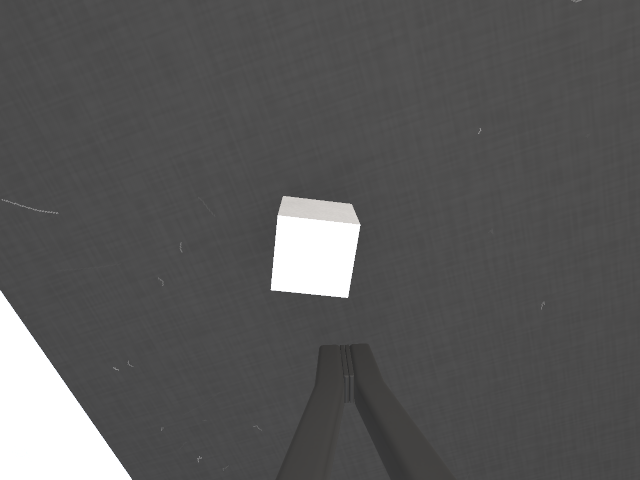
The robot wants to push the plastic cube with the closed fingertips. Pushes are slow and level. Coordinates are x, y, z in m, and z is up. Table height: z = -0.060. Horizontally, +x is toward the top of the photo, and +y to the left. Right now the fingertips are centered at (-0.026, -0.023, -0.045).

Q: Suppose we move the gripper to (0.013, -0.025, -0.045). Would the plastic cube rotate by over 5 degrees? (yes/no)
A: yes

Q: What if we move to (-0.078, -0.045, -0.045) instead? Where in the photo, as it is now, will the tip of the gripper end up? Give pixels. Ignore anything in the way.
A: (393, 459)

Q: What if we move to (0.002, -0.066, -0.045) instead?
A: (469, 289)
